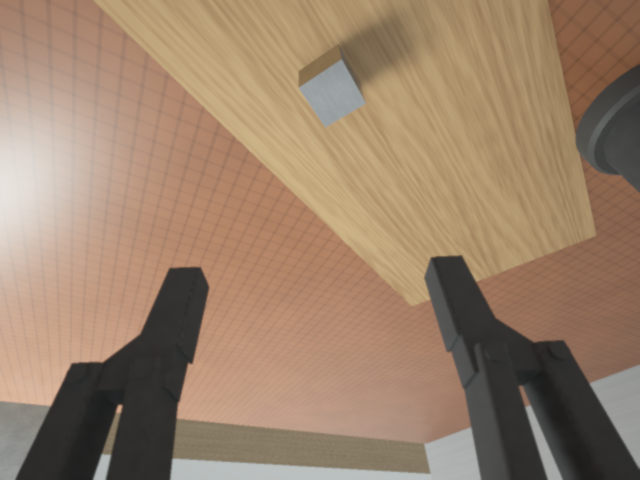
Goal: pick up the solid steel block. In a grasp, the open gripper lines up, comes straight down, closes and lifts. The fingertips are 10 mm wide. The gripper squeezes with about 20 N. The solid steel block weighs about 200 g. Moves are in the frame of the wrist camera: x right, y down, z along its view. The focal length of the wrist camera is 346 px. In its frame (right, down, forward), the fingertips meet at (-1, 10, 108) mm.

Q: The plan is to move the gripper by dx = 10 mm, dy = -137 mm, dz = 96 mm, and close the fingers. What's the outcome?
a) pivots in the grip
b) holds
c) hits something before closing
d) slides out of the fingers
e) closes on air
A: e
